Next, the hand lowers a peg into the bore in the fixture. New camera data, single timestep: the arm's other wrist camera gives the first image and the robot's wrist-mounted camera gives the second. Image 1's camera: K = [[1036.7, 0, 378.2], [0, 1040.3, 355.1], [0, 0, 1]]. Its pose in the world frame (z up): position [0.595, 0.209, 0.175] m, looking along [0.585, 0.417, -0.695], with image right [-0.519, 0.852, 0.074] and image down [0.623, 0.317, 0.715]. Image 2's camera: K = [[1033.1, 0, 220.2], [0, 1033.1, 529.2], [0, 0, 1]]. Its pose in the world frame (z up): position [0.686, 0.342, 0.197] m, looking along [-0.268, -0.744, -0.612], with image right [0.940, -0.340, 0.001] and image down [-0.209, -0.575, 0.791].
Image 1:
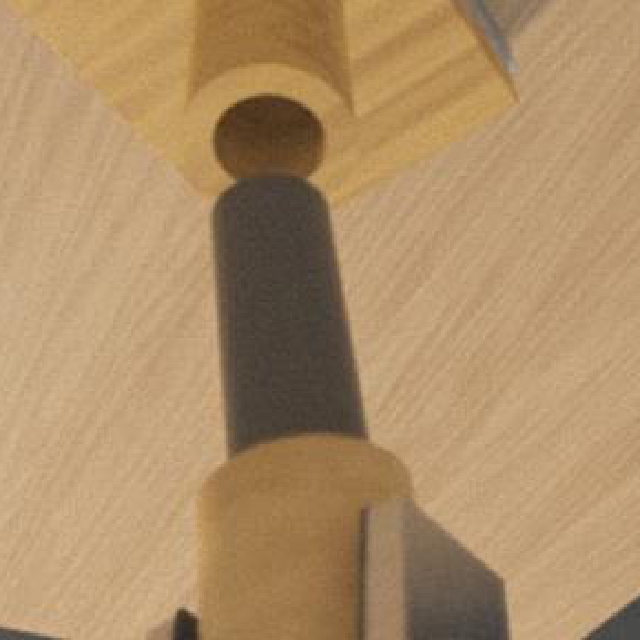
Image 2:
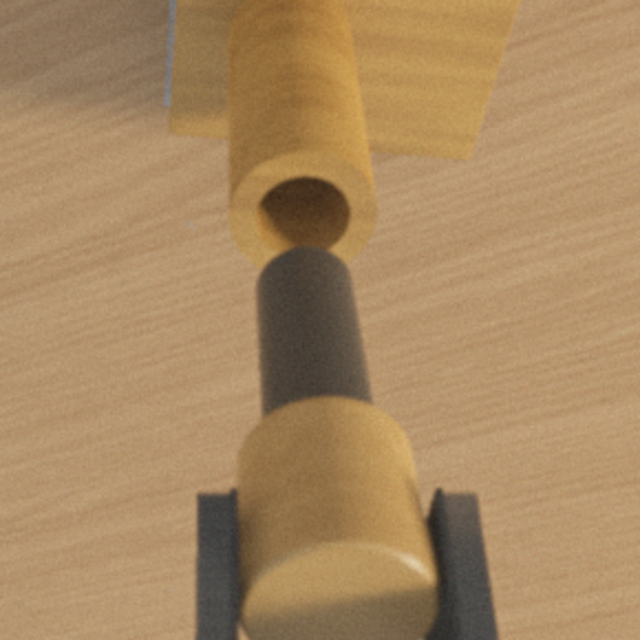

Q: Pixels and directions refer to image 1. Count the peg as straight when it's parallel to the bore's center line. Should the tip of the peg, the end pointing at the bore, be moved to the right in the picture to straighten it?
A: Yes
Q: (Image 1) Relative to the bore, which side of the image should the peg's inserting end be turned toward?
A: Right
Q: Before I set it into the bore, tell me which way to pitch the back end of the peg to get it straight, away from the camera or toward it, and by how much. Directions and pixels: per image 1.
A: Toward the camera by 5°
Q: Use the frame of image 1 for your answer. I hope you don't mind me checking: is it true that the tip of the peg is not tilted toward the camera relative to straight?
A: No
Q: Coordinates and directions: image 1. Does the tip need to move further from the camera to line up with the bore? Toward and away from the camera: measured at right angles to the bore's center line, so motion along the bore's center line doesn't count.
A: Yes
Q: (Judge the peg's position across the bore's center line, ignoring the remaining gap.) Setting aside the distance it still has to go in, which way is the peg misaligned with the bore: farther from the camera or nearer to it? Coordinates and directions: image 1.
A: Nearer
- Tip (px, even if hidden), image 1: (269, 210)
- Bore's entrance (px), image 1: (269, 143)
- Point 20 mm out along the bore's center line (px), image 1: (269, 241)
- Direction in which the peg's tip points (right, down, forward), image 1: [-0.15, -0.77, 0.62]
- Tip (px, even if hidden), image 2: (303, 284)
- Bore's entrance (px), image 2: (302, 218)
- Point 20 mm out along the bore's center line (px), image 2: (309, 302)
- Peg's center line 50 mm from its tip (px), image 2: (329, 522)
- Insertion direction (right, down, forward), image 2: [0.00, -0.79, 0.61]
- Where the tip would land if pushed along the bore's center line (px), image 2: (298, 221)
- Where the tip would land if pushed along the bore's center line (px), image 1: (269, 138)
